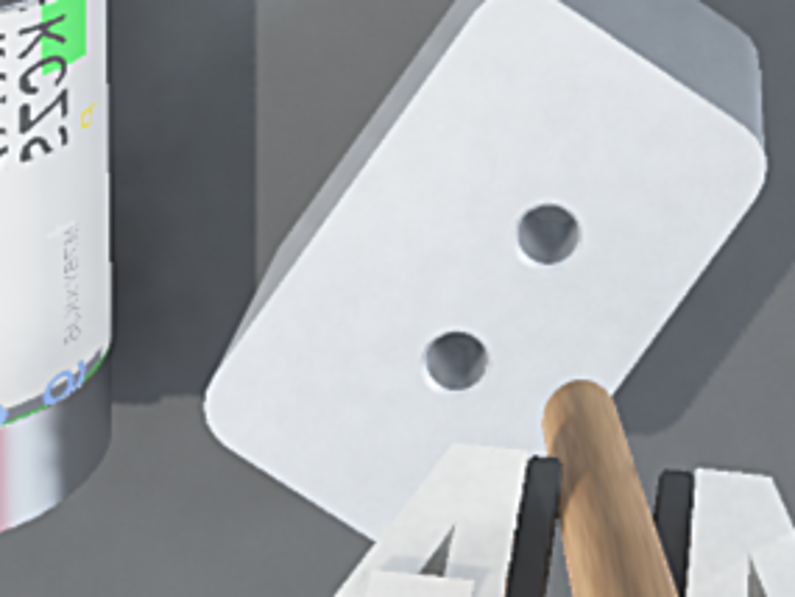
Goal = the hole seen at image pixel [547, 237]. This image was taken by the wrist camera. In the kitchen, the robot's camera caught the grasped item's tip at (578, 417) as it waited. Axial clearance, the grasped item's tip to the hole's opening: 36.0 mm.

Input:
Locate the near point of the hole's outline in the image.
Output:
(552, 207)
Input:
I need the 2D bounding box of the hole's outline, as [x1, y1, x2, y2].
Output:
[516, 207, 578, 267]
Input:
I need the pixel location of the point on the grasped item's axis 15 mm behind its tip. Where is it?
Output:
(597, 493)
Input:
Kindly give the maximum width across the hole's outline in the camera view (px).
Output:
63
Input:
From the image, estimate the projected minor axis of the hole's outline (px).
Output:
60
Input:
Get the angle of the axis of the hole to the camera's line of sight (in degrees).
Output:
28
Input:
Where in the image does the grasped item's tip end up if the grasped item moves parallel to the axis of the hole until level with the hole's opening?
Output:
(609, 180)
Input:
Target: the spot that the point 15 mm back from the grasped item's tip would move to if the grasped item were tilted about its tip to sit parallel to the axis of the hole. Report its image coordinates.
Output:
(559, 564)
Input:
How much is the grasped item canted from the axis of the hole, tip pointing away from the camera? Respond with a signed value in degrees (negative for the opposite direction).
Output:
17
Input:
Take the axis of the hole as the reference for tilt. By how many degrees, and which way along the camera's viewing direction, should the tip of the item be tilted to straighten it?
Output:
17° toward the camera
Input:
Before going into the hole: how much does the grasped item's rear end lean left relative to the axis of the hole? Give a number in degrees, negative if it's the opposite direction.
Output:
-6
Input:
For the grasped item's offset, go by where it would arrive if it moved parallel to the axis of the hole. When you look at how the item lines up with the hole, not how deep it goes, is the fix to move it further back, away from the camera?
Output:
Yes
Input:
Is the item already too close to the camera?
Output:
Yes
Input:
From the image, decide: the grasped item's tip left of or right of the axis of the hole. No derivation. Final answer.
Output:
Right
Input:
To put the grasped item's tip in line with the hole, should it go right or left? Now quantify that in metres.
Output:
0.005 m left
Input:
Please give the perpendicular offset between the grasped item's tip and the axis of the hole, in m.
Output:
0.008
